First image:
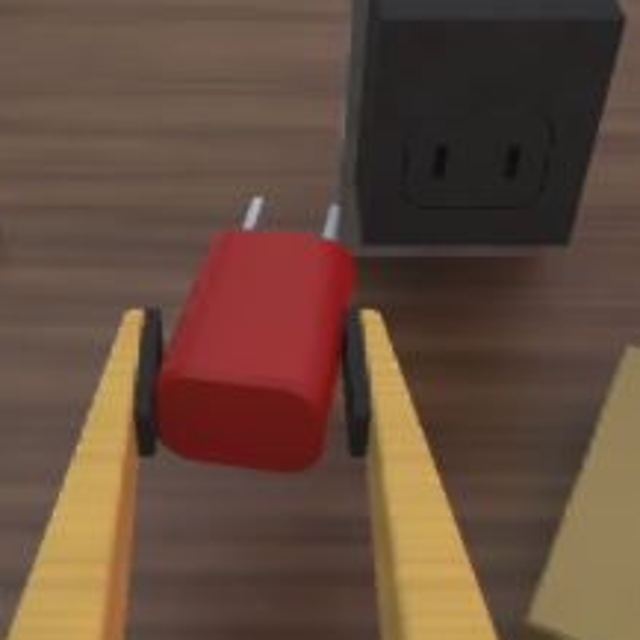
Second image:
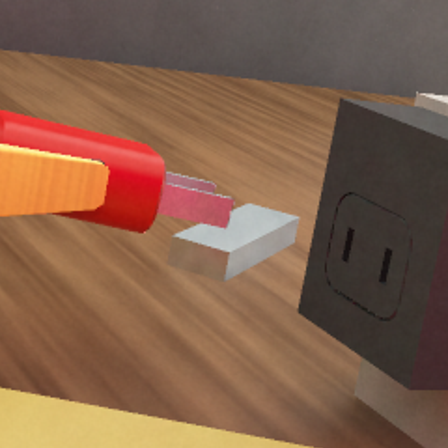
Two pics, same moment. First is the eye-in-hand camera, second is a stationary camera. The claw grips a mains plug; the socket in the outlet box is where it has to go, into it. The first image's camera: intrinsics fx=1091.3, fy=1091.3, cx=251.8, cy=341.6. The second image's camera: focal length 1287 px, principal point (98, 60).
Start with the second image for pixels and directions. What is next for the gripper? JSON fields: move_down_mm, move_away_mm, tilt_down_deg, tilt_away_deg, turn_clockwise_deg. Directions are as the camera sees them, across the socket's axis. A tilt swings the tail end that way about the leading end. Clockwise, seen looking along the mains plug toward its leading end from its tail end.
{"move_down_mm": 8.2, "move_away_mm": -30.8, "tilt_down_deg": 9, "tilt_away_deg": -8, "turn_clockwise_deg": 0}
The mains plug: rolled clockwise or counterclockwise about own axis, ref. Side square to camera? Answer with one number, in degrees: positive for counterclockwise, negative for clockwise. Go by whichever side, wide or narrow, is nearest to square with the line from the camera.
-11
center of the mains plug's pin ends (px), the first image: (296, 217)
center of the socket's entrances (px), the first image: (476, 162)
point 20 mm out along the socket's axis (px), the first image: (494, 233)
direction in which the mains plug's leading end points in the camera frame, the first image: [0.18, -0.60, 0.78]
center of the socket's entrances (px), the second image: (366, 255)
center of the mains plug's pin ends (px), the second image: (221, 205)
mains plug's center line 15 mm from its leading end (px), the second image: (155, 190)
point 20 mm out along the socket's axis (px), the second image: (278, 250)
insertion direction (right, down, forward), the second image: [0.91, 0.10, 0.41]
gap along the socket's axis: 15.0 mm
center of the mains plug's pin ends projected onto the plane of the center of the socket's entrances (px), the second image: (281, 209)
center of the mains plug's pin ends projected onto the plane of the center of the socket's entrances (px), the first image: (293, 164)
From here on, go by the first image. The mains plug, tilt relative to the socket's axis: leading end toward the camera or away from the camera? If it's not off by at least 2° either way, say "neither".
away
